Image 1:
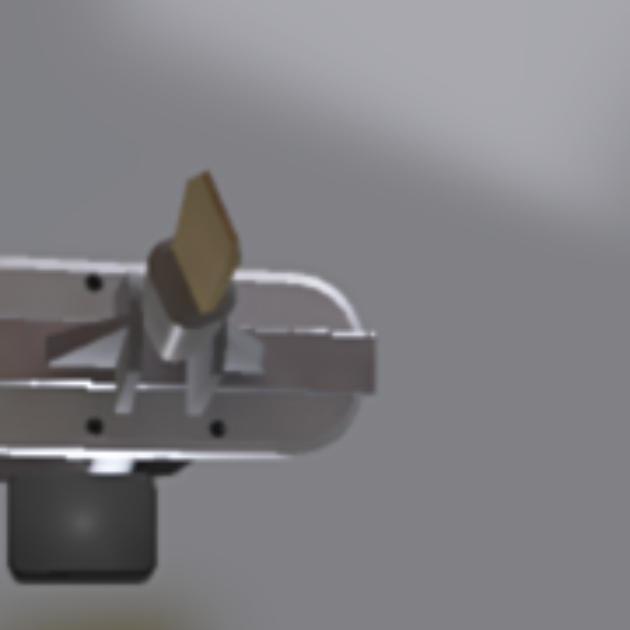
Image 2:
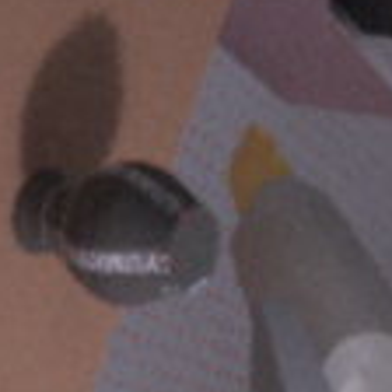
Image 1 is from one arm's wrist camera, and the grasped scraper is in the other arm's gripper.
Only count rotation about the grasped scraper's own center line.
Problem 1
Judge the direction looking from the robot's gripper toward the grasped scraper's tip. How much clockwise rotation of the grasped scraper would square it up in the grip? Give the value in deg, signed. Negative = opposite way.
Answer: -25
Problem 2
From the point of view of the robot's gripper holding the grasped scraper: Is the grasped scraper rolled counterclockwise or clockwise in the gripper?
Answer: Clockwise
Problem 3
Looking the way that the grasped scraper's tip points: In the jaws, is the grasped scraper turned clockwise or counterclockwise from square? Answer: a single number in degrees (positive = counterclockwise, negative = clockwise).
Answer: -25
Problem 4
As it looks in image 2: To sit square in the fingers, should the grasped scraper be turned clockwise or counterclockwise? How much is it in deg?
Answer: Counterclockwise, 25 deg
